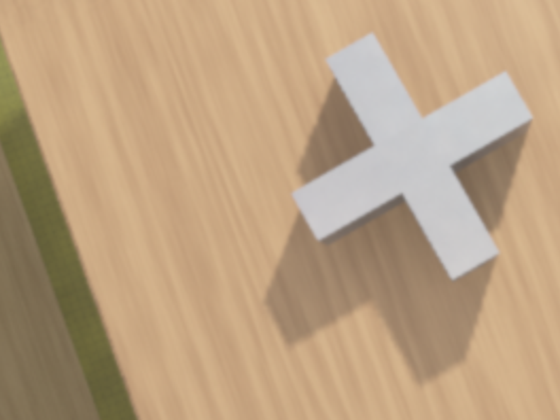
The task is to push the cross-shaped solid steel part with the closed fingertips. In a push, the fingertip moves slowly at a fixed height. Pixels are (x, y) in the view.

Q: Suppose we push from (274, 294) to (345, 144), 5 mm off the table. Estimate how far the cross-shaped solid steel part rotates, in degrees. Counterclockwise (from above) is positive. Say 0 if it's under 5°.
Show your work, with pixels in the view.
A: In the view, it goes mostly up.
The center of mass is at (413, 161).
The push's line passes left of the center of mass.
Pushing up, left of the center of mass, turns it clockwise.
Answer: -32
